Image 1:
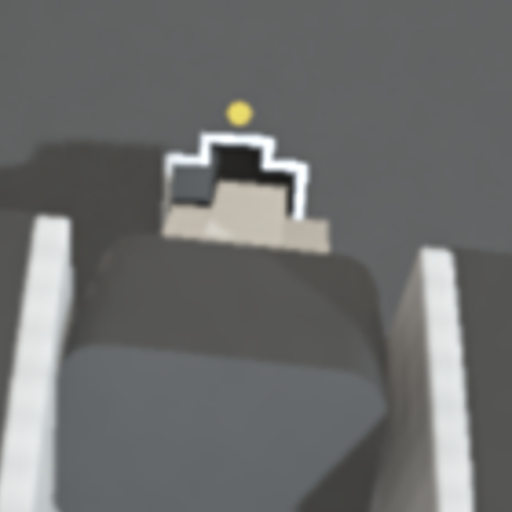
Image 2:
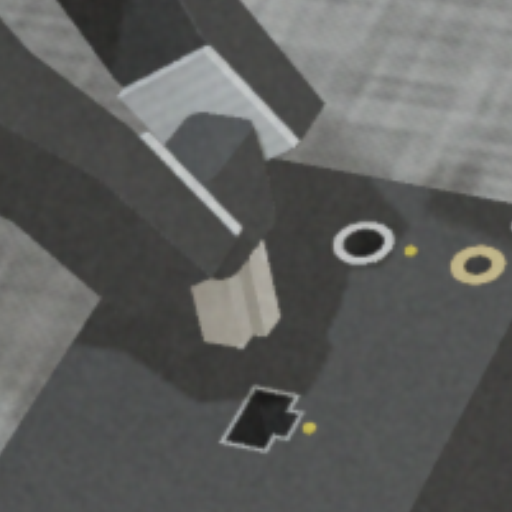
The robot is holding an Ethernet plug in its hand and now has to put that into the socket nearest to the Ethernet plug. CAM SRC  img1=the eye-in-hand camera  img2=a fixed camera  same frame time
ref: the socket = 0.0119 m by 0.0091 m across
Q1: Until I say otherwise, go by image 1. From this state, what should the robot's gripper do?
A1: Tilt the Ethernet plug's back end 5 deg to the right and 3 deg toward the top of the picture, pivoting on its leading end. Shift the Ethernet plug 0.7 mm toward the bottom of the picture. Then push it straight in.
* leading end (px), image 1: x=246, y=253
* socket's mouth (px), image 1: x=233, y=201
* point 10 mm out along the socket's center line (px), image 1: x=237, y=226
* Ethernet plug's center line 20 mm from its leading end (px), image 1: x=230, y=356
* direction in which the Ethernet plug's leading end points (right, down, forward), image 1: [0.13, -0.49, 0.86]
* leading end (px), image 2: x=241, y=322
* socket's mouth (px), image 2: x=260, y=419
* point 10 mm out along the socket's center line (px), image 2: x=249, y=374
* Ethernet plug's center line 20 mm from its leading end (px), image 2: x=216, y=217
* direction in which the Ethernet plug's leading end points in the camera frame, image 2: [0.06, 0.75, 0.66]
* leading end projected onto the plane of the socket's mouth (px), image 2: x=264, y=420
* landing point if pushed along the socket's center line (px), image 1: x=234, y=193
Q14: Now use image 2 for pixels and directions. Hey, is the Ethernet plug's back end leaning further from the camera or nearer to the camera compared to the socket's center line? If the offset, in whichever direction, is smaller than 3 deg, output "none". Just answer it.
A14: further
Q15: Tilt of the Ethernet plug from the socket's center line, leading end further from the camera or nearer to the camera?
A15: nearer
